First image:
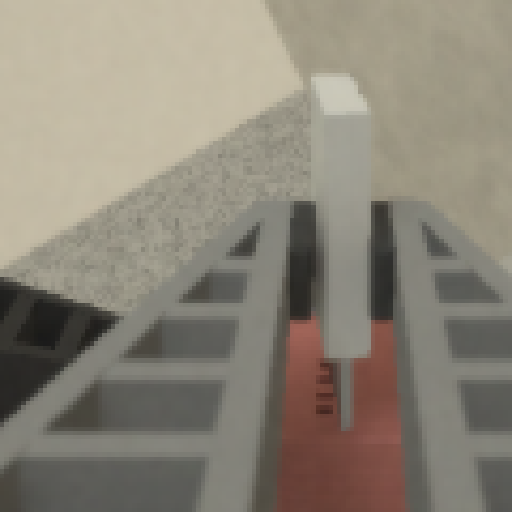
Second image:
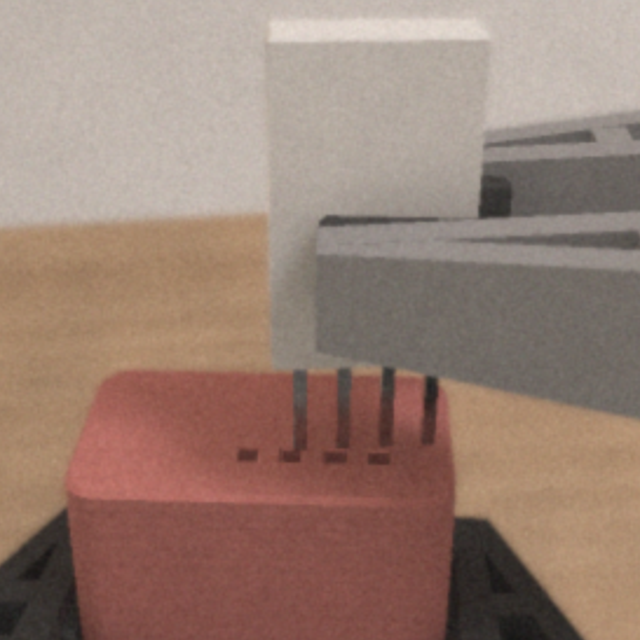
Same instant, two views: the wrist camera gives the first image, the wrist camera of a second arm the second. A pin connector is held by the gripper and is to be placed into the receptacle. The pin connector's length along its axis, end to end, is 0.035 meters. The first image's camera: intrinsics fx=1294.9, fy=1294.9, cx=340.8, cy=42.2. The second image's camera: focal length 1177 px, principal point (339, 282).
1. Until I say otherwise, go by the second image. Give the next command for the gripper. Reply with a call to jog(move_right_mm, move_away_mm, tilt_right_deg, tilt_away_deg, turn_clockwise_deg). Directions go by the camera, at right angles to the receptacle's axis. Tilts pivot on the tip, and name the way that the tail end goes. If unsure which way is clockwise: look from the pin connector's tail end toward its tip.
jog(-4.1, -1.5, 0, 0, 6)
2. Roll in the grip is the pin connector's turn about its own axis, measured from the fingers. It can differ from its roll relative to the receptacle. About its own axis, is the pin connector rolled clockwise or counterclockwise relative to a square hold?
Counterclockwise
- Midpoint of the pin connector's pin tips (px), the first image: (339, 403)
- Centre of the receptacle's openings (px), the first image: (325, 386)
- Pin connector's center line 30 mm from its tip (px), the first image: (339, 136)
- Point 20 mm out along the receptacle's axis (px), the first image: (325, 215)
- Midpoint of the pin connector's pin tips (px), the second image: (363, 443)
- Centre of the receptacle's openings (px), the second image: (312, 455)
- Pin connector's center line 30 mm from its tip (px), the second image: (374, 93)
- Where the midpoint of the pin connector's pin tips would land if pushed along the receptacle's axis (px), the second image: (363, 445)
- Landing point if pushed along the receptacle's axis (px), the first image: (339, 404)
